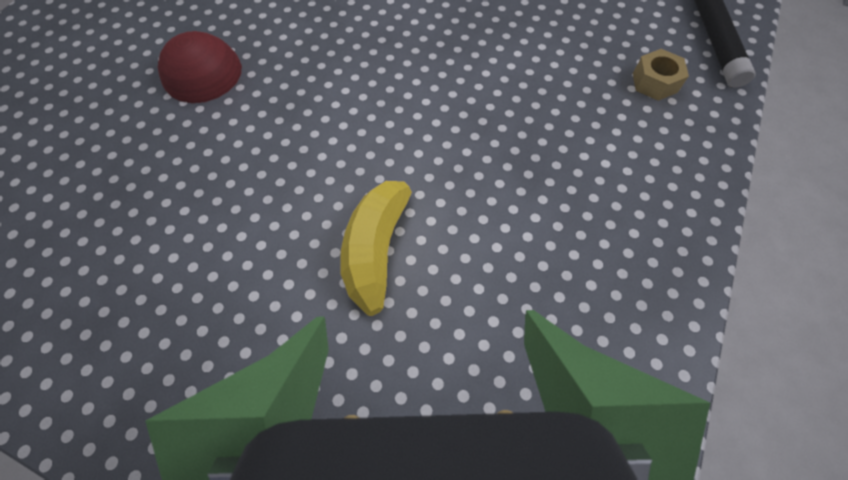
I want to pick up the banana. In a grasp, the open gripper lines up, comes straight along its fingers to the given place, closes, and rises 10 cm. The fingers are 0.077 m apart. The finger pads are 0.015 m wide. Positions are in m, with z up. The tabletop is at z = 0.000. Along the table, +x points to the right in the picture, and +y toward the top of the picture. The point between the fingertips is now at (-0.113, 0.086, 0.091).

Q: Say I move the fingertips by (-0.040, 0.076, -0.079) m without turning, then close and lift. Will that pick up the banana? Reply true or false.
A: true
